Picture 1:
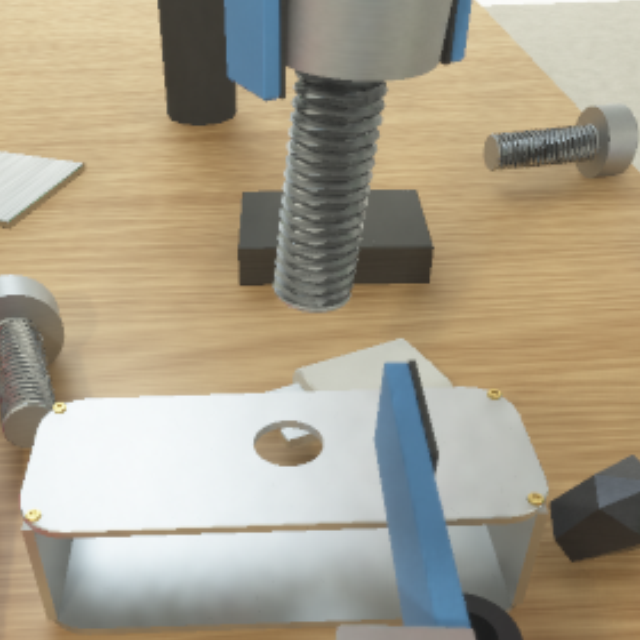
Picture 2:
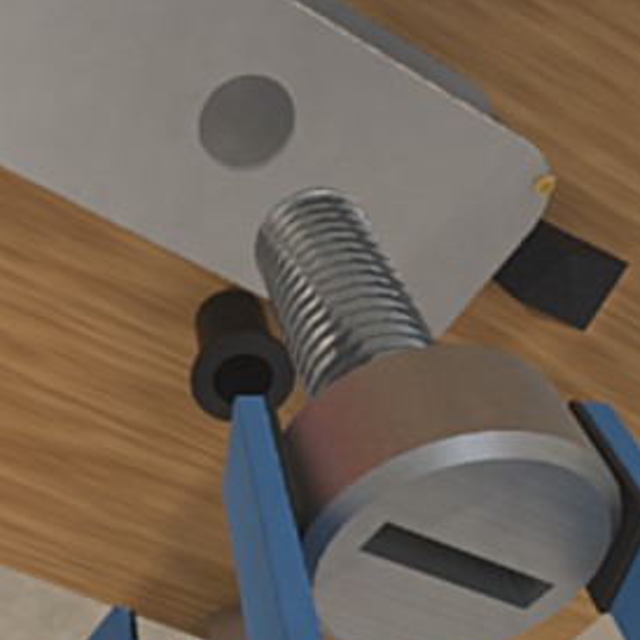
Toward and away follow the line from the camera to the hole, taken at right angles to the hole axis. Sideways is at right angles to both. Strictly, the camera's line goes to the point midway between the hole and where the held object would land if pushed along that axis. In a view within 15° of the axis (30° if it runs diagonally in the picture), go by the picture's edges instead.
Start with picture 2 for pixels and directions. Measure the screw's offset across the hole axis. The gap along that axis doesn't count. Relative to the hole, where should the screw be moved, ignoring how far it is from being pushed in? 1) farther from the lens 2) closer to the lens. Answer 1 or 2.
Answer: 2

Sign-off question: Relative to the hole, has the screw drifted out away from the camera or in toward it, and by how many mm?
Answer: Out away from the camera, 4.5 mm

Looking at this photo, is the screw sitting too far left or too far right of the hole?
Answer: It's sitting too far right.

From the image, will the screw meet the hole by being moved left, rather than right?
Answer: Yes

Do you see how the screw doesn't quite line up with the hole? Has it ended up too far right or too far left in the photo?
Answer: It's ended up too far right.

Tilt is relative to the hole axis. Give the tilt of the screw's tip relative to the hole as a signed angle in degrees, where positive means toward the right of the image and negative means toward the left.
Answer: -2°

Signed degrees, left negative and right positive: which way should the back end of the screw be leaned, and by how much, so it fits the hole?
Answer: -2°

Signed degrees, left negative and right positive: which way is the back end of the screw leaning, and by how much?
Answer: +2°

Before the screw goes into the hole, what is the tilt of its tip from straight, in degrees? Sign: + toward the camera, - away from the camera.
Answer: +6°

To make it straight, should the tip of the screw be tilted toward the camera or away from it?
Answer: The tip should be tilted 6° away from the camera.

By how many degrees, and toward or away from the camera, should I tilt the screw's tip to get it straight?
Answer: 6 degrees, away from the camera.
